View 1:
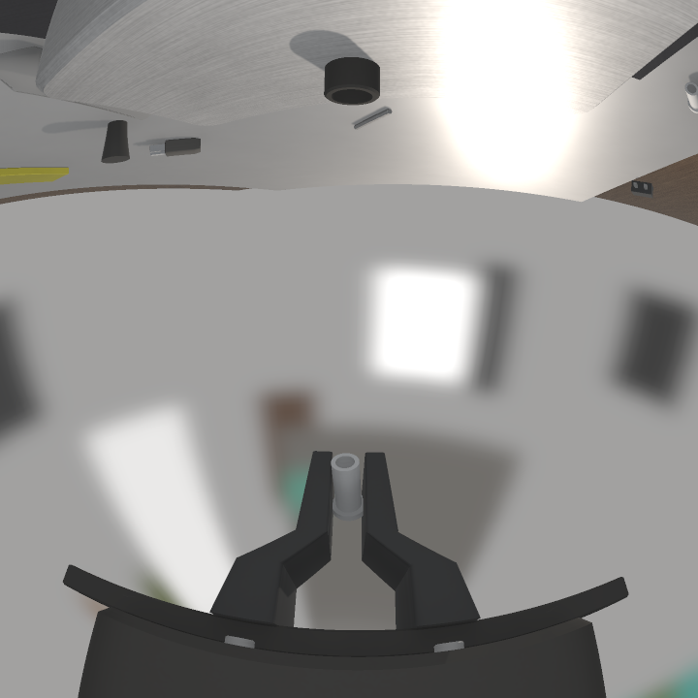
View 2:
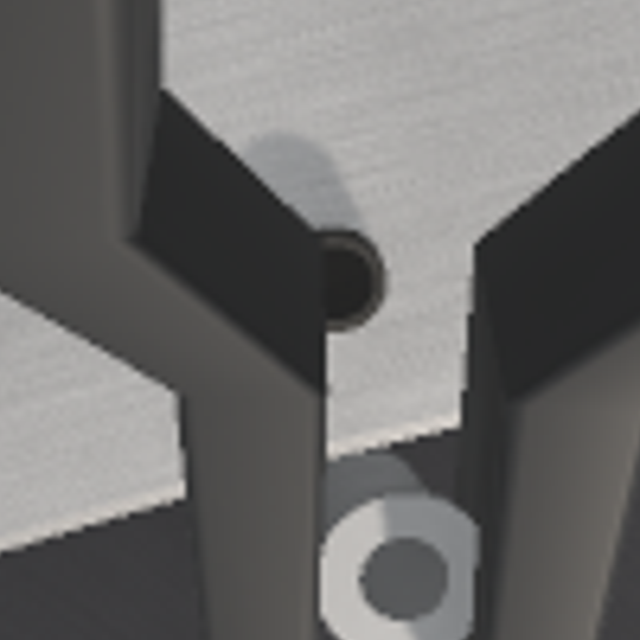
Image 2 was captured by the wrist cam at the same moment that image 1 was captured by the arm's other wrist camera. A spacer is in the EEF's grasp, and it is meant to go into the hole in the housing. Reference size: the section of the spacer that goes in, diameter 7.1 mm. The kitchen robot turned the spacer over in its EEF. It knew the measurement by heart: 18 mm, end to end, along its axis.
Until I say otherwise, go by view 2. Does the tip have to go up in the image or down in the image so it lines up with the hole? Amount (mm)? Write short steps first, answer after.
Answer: Tip at (365, 504), hole at (334, 283)
Gap along the axis ≈ 79.5 mm
Pushed straight in, it lands at (331, 316)
Its miss has a component of 32.9 px down in the image
Scale that way ≈ 10.05 px/mm
Offset = 32.9 / 10.05 = 3.3 mm
Answer: 3.3 mm up
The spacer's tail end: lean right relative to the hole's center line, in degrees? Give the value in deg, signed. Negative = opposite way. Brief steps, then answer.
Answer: Tip at (365, 504)
10 mm back along its center line: (386, 544)
If it were straight, that would be at (373, 544)
The difference has a component of 13.6 px right
At about 17.87 px/mm, that's 13.6 / 17.87 = 0.8 mm
Its tail end leans asin(0.8 / 10) = 5° that way, so its tip points left
Answer: 5
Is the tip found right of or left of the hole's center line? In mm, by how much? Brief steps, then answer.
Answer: Tip at (365, 504), hole at (334, 283)
Gap along the axis ≈ 79.5 mm
Pushed straight in, it lands at (331, 316)
Its miss has a component of 3.4 px left
Scale that way ≈ 10.84 px/mm
Offset = 3.4 / 10.84 = 0.3 mm
Answer: 0.3 mm left
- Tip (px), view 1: (345, 461)
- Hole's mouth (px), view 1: (351, 96)
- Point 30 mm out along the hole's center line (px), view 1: (349, 254)
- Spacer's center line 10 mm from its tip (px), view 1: (347, 489)
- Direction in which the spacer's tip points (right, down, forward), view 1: [-0.06, -0.93, -0.36]
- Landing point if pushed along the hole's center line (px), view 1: (351, 102)
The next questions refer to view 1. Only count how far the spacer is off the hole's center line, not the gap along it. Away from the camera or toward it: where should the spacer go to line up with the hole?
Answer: Toward it
